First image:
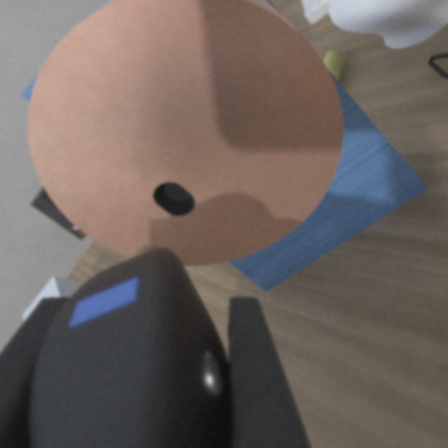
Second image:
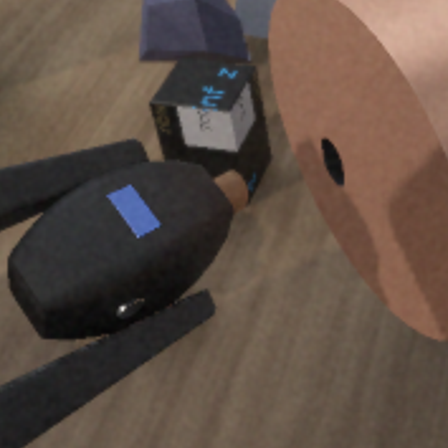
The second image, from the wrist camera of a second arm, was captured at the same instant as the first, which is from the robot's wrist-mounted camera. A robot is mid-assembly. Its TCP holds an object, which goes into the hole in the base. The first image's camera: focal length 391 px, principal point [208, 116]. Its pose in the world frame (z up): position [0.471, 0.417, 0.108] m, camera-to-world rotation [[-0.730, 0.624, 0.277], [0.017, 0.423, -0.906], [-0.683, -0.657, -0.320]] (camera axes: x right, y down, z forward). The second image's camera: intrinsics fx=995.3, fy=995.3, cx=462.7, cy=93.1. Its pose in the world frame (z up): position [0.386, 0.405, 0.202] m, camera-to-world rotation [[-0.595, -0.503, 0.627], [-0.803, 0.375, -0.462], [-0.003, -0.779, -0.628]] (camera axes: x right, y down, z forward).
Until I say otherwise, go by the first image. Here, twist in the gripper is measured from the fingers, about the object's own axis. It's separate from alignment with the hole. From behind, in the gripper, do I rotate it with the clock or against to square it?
with
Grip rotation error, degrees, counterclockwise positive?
+23°
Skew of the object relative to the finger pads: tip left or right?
Left
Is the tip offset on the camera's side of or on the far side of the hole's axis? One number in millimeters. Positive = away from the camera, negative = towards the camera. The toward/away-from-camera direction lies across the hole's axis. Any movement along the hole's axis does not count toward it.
1.9
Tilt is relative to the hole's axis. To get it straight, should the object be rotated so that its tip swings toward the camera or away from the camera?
Toward the camera
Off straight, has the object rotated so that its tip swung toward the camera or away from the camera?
Away from the camera
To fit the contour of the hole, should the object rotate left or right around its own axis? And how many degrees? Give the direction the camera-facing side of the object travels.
20 deg left
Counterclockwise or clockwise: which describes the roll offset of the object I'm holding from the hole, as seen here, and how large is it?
Clockwise, 20°.
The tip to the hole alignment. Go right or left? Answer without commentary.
Right
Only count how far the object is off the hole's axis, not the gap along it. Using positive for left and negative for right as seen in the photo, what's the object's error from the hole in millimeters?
+2.7 mm
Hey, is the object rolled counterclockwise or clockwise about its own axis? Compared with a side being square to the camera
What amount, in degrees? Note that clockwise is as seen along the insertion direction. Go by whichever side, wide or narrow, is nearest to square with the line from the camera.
31 deg counterclockwise
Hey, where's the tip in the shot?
[153, 264]
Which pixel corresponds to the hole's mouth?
[174, 199]
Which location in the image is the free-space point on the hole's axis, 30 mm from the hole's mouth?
[163, 308]
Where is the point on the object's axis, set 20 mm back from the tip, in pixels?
[144, 348]
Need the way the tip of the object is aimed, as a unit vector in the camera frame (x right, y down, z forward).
[-0.07, -0.26, 0.96]
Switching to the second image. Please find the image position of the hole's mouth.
[332, 162]
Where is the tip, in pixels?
[237, 189]
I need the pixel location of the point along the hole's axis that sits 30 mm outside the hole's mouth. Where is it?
[189, 229]
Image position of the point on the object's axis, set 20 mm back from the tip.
[141, 239]
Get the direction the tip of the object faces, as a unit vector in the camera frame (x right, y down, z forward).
[0.70, -0.37, 0.61]
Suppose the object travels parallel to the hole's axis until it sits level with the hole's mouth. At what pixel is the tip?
[324, 149]
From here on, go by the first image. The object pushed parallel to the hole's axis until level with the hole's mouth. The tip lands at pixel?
[162, 204]
